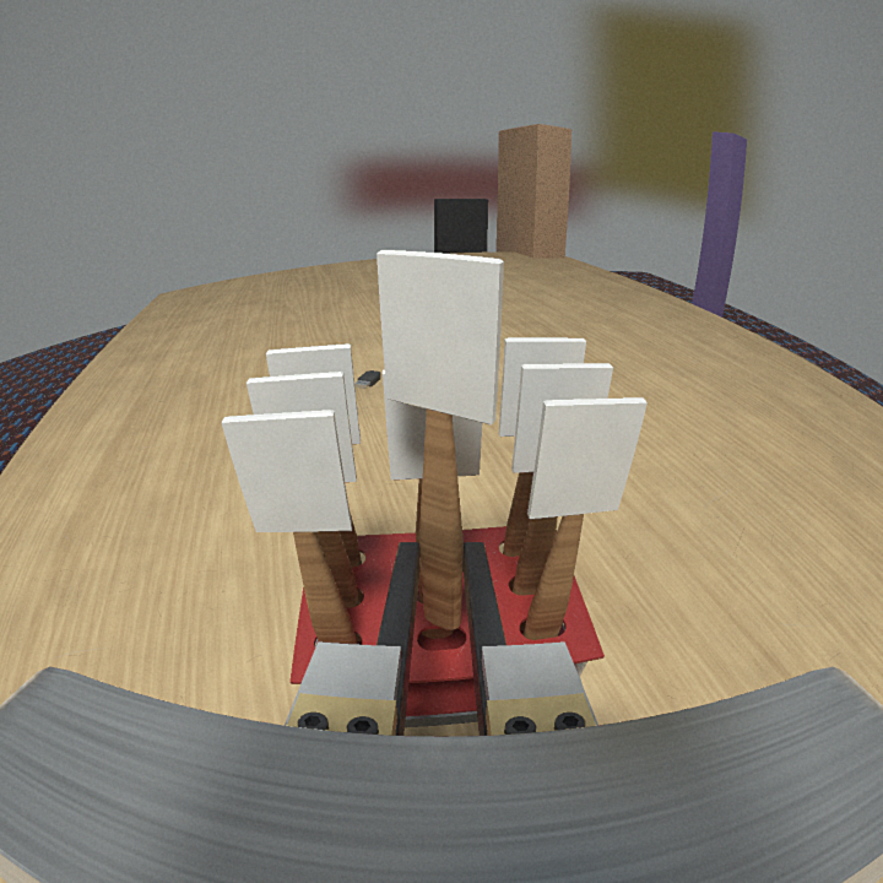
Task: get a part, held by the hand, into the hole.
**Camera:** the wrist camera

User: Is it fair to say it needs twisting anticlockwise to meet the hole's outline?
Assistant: Yes
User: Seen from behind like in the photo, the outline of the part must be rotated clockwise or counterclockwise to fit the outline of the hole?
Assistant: counterclockwise
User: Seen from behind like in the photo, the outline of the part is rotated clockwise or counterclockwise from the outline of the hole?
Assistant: clockwise
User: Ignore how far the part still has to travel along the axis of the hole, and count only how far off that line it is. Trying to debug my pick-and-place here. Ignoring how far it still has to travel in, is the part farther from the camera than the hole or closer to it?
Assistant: Farther
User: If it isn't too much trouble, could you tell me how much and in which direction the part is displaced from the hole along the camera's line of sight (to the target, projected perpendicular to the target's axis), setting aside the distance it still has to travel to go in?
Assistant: 5.7 mm away from the camera
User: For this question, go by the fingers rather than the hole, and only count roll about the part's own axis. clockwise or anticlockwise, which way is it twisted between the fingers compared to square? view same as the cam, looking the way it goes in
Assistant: clockwise
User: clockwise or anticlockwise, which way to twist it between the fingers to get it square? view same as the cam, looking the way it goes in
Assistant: anticlockwise
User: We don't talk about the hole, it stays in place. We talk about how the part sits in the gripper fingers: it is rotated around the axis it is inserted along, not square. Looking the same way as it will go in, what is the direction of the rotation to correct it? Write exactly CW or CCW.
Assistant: CCW
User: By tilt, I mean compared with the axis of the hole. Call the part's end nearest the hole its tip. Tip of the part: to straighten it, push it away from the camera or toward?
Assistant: Toward
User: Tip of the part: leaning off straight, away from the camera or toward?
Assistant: Away
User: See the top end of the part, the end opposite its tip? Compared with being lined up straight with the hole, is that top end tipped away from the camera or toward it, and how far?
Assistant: Toward the camera, 2 degrees.
